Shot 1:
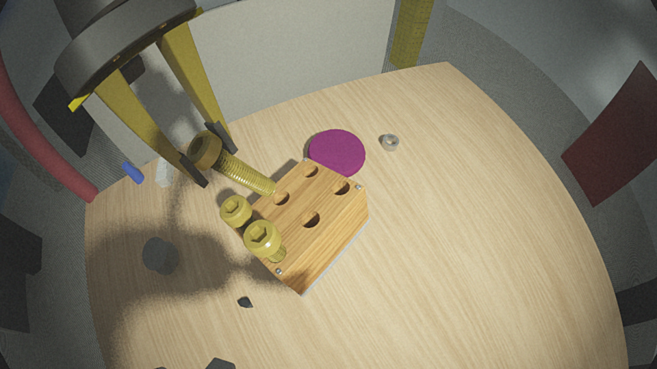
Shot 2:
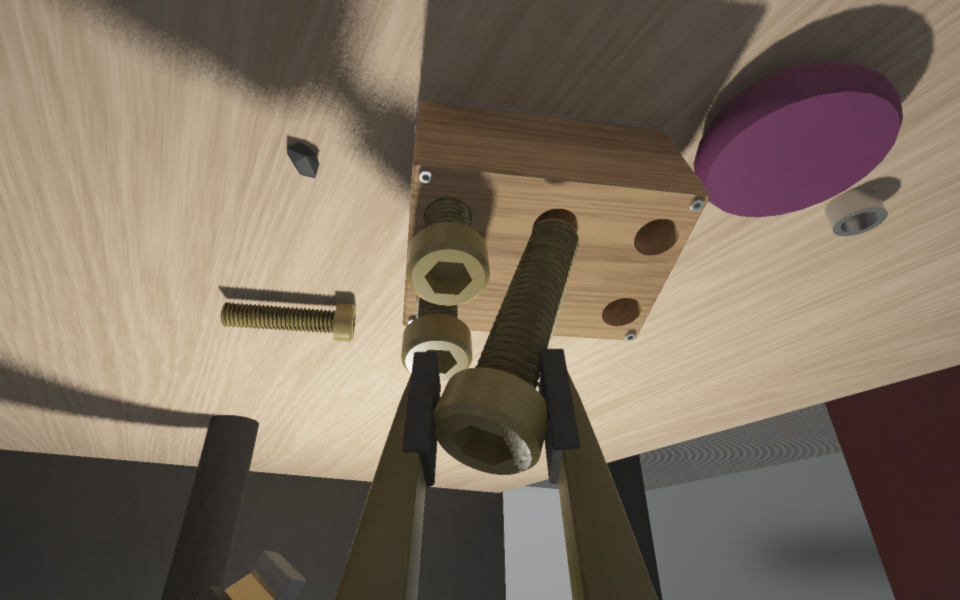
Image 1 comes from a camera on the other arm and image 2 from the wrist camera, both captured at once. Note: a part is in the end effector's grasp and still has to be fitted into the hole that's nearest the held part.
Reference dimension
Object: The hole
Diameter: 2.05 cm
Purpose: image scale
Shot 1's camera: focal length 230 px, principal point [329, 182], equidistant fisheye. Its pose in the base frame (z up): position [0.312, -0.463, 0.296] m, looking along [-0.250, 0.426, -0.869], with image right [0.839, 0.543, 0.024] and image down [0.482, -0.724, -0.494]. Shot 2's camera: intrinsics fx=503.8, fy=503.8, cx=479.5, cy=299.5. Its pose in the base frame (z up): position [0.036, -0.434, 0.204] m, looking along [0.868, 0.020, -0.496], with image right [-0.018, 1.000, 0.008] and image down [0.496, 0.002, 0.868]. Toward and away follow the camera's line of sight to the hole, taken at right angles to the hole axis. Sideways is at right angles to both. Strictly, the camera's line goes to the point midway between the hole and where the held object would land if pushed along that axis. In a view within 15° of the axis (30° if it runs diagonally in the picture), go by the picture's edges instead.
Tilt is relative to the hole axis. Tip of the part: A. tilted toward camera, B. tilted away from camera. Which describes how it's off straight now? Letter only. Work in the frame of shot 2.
B
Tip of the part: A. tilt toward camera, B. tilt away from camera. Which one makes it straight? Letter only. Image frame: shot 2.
A
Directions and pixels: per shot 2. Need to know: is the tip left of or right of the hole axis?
left
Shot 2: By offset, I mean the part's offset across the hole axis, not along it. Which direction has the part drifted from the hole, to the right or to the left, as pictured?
It has drifted to the left.
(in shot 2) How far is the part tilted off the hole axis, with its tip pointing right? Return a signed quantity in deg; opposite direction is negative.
19
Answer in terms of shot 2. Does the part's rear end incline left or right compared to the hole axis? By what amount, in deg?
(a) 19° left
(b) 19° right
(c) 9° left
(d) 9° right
a
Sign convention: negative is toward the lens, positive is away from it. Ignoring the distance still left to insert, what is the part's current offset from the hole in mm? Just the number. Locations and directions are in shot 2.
-8
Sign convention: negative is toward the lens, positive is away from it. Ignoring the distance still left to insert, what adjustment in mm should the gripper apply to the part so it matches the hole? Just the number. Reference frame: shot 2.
8
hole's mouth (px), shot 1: [281, 198]
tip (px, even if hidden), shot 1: [269, 188]
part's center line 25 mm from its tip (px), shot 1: [254, 180]
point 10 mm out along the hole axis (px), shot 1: [277, 192]
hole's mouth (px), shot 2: [555, 228]
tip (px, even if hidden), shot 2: [555, 238]
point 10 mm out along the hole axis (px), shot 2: [559, 241]
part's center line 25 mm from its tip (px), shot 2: [542, 275]
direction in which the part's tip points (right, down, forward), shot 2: [0.30, -0.64, 0.70]
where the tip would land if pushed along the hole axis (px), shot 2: [548, 215]
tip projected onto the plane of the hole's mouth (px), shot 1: [274, 198]
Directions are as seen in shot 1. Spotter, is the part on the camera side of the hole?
No
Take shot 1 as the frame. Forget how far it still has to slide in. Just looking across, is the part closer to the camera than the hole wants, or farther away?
farther away
